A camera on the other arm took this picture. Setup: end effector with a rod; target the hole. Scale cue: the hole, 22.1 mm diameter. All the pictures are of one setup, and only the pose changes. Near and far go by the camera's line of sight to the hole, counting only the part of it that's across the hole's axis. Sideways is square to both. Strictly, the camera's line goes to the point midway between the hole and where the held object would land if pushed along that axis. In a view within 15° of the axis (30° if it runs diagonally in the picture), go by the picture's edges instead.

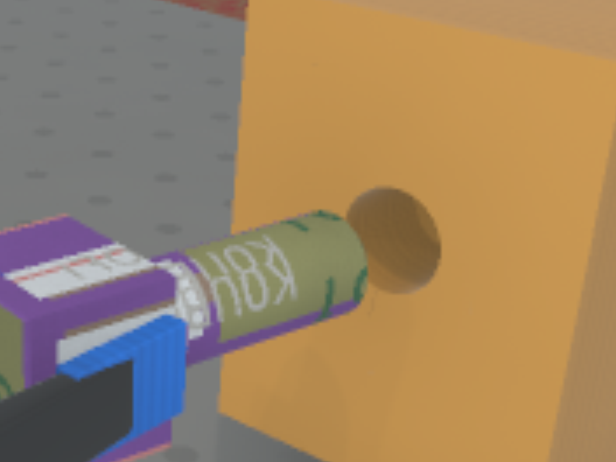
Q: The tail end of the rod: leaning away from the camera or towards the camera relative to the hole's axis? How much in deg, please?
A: 10 degrees away
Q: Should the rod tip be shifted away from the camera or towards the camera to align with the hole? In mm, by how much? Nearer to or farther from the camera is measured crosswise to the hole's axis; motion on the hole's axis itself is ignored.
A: 3.7 mm towards
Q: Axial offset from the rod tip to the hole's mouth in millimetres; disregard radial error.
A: 12.7 mm

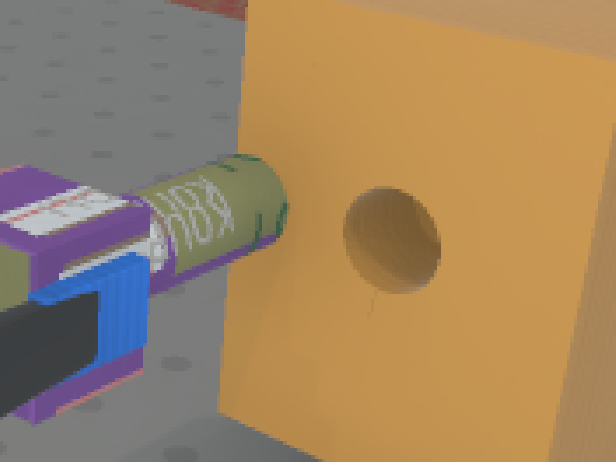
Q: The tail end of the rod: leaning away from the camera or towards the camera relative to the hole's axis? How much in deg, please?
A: 1 degree towards
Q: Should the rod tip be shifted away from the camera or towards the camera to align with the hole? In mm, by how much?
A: 26.3 mm towards
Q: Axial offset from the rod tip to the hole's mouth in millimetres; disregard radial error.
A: 1.4 mm

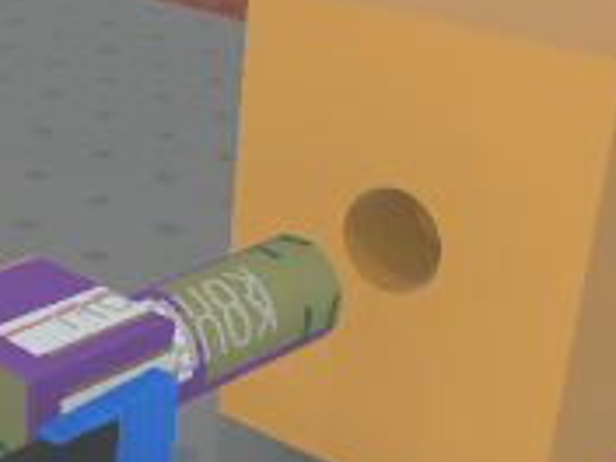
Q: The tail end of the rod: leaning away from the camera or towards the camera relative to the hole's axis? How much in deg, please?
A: 3 degrees away
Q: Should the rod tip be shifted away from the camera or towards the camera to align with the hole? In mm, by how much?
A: 2.3 mm towards
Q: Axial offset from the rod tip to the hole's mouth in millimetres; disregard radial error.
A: 26.3 mm

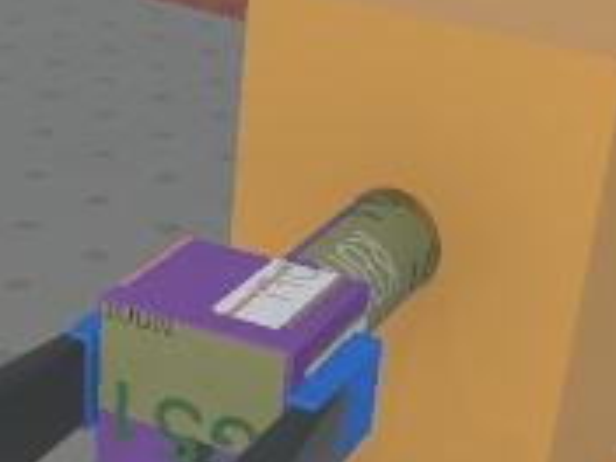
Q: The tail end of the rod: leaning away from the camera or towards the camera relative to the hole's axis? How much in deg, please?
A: 9 degrees towards
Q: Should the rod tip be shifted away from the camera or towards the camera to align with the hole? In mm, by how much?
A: 0.2 mm away
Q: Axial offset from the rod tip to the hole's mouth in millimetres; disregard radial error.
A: 2.7 mm

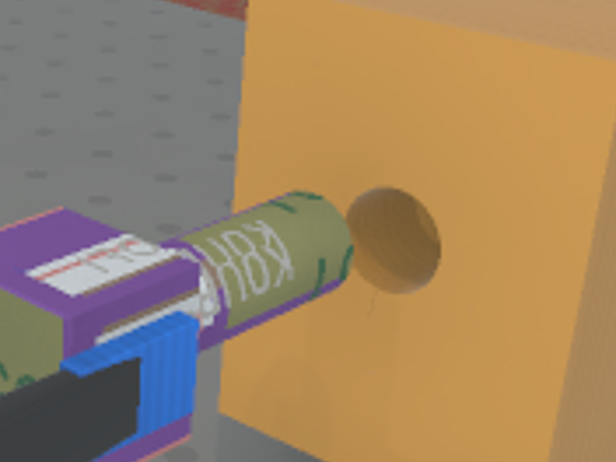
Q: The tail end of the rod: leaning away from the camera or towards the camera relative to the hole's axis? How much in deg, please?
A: 2 degrees away
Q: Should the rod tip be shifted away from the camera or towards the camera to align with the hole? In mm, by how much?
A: 4.6 mm towards
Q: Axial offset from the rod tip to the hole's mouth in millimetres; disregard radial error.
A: 14.7 mm

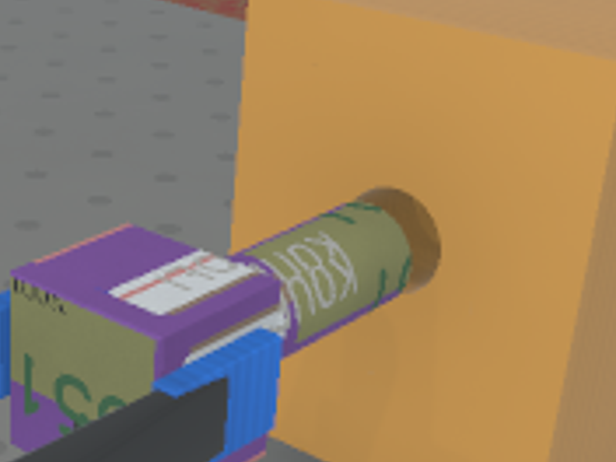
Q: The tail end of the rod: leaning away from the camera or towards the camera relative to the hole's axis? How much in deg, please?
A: 0 degrees
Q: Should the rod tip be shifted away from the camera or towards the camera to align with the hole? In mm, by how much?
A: 0.5 mm away
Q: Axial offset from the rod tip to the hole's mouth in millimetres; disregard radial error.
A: 7.7 mm

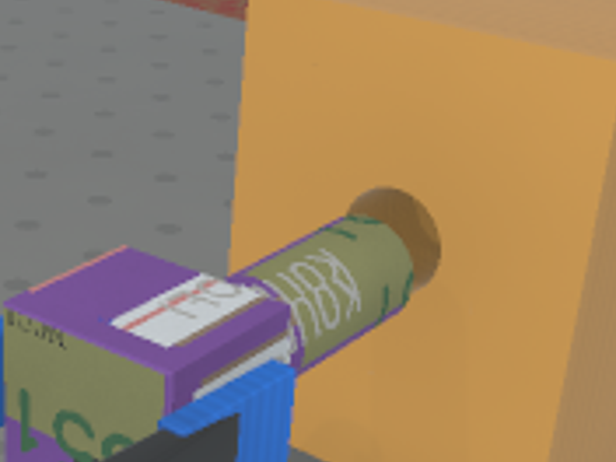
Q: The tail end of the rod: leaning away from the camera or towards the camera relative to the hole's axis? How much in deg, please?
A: 2 degrees towards
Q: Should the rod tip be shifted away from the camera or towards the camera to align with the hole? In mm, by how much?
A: 6.4 mm away
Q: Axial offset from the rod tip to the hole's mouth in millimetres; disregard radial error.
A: 17.5 mm
